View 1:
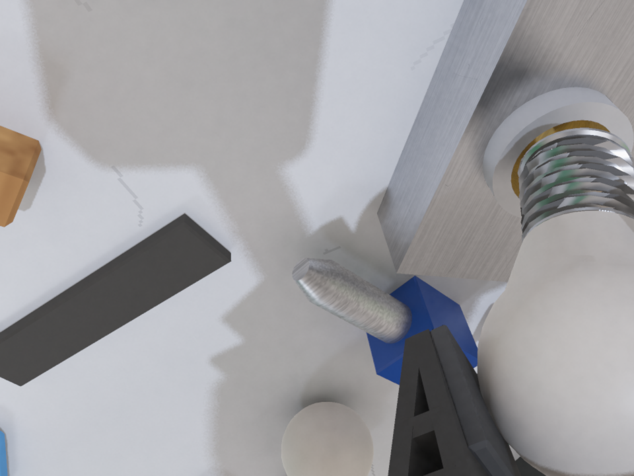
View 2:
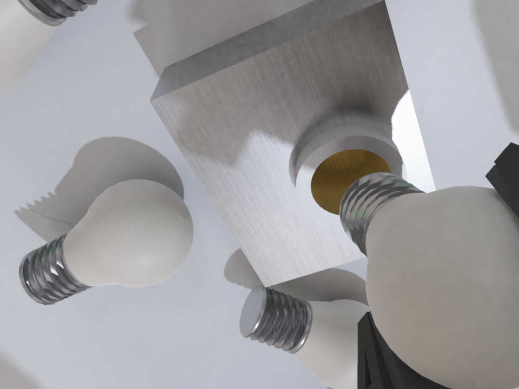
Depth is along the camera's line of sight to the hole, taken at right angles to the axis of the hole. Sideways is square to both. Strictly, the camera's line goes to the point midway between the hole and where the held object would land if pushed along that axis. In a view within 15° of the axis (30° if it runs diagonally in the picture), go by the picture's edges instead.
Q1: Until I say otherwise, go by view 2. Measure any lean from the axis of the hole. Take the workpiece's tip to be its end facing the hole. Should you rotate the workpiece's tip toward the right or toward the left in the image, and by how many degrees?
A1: Toward the right, 14.4°

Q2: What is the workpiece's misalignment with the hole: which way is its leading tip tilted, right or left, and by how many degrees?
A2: Left, 14.4 degrees

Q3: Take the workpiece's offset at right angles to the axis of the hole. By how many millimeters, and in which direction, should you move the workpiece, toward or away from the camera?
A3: 3.6 mm toward the camera

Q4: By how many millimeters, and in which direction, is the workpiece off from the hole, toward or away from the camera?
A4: 3.6 mm away from the camera

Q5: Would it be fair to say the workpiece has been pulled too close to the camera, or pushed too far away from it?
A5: pushed

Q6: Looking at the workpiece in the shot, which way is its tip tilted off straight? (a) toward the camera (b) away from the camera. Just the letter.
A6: b

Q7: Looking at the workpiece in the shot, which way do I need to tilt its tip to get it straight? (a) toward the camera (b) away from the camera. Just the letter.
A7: a

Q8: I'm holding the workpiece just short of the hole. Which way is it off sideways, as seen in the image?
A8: Right.

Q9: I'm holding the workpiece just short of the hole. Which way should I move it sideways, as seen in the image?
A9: Left.
